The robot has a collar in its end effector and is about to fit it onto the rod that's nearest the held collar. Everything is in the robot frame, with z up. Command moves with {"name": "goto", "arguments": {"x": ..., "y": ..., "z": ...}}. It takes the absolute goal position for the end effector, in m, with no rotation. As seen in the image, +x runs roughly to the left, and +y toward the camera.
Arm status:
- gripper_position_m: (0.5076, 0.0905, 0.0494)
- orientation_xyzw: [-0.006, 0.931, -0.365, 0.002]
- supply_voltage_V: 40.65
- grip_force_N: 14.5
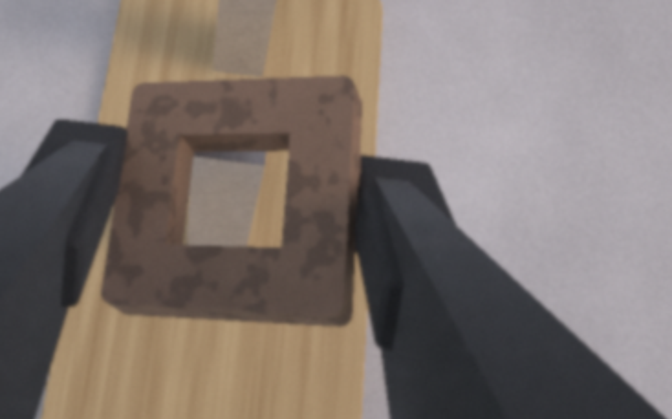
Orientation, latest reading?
[-0.006, 0.931, -0.365, 0.002]
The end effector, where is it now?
(0.5076, 0.0905, 0.0494)
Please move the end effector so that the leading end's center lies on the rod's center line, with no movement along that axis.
{"name": "goto", "arguments": {"x": 0.5097, "y": 0.0784, "z": 0.0494}}
